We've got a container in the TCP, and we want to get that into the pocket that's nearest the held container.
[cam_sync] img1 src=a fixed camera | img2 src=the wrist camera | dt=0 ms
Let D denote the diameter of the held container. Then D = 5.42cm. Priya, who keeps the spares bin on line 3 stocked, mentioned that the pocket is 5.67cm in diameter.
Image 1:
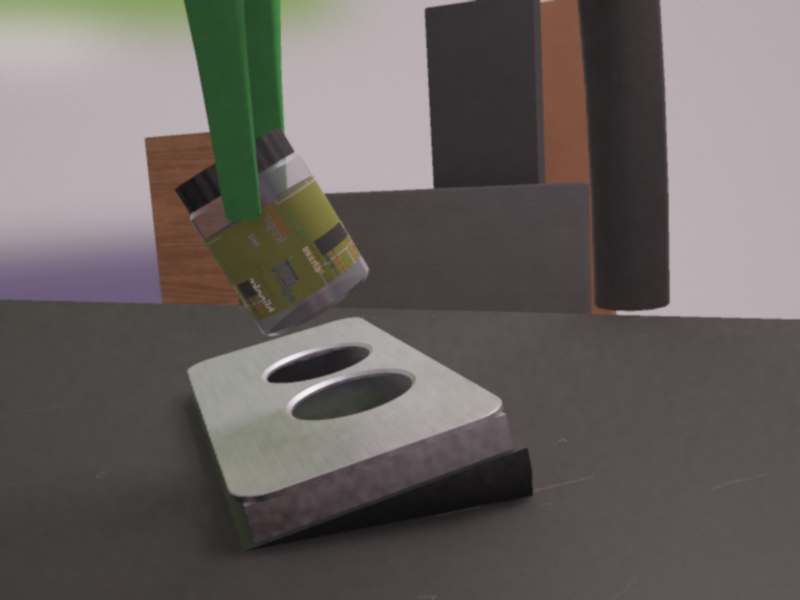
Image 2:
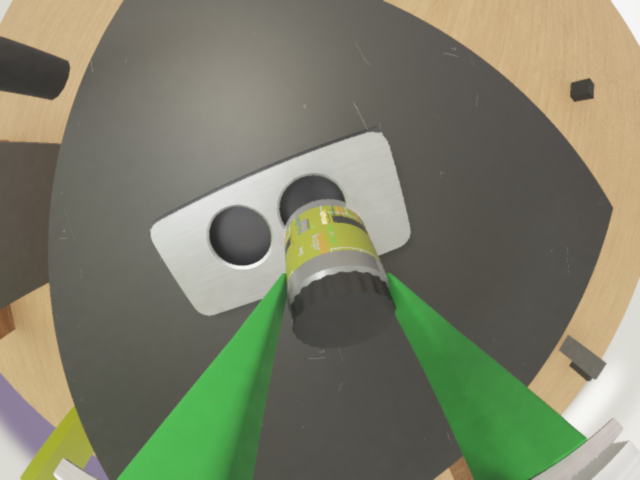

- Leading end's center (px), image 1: [317, 304]
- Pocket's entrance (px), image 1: [350, 392]
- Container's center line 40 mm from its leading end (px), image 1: [269, 225]
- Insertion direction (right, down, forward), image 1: [0.23, 0.95, 0.22]
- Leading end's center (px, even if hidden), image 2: [324, 232]
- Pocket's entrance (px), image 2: [313, 209]
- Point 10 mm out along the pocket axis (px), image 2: [314, 212]
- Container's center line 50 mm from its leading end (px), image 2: [337, 288]
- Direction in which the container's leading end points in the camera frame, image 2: [-0.13, -0.64, 0.76]
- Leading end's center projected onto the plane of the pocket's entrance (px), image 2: [317, 213]
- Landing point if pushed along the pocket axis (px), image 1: [342, 397]
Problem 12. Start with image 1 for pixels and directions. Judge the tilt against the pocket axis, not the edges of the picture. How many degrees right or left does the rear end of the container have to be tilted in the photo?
17° right.
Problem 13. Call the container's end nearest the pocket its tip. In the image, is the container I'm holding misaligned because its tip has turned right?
Yes
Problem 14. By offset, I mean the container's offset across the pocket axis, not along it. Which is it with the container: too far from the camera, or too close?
Too close to the camera, 3 mm.
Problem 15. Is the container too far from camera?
No
